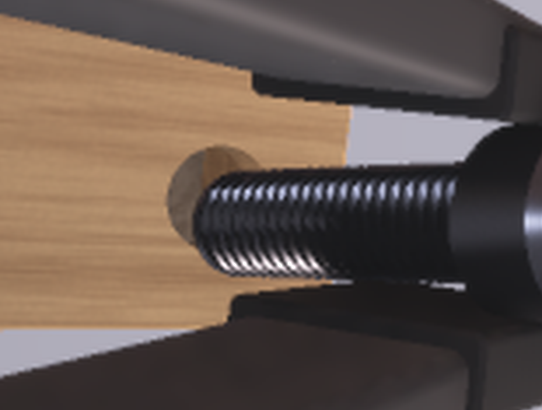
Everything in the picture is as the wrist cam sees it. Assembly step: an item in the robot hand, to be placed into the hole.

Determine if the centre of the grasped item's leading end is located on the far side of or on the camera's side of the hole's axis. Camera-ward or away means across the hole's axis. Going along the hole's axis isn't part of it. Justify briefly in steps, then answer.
Leading end at (236, 223), hole at (219, 198)
Gap along the axis ≈ 12.9 mm
Pushed straight in, it lands at (187, 210)
Its miss has a component of 27.3 px towards the camera
Scale that way ≈ 8.12 px/mm
Offset = 27.3 / 8.12 = 3.4 mm
=> camera's side
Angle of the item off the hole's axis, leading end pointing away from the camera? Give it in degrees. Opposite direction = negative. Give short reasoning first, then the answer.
Leading end at (236, 223)
30 mm back along its center line: (422, 223)
If it were straight, that would be at (375, 260)
The difference has a component of 39.8 px away from the camera
At about 8.89 px/mm, that's 39.8 / 8.89 = 4.5 mm
Its tail end leans asin(4.5 / 30) = 9° that way, so its leading end points towards the camera
=> -9
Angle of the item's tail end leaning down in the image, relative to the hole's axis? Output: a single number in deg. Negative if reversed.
-9
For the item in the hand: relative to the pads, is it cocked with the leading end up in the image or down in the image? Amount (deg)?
7 deg down
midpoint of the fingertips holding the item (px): (496, 206)
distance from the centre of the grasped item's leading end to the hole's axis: 4.1 mm
